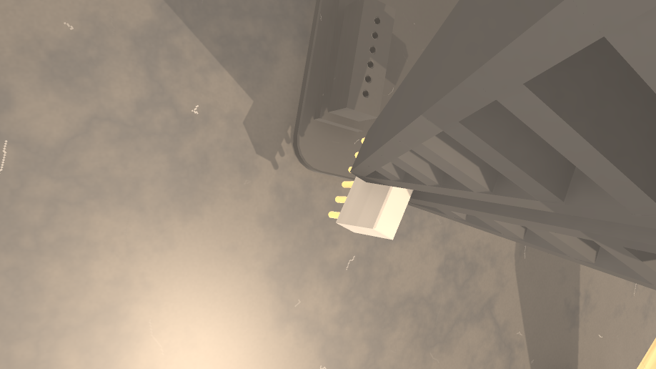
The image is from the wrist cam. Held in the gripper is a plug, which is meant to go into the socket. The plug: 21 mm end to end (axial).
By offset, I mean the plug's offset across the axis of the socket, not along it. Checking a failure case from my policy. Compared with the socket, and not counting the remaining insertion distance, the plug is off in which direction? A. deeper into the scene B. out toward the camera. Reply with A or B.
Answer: B

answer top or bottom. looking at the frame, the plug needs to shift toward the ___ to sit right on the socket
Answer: top

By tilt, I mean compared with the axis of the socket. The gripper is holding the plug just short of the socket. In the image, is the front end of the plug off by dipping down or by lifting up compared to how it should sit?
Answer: down

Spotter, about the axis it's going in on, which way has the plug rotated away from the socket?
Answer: Clockwise

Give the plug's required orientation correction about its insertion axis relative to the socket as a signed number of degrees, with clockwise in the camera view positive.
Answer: -17°

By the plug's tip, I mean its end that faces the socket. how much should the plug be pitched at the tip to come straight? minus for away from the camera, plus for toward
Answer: +3°

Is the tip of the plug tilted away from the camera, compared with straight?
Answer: Yes

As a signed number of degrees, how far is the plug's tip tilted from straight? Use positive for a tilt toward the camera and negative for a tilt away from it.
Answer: -3°
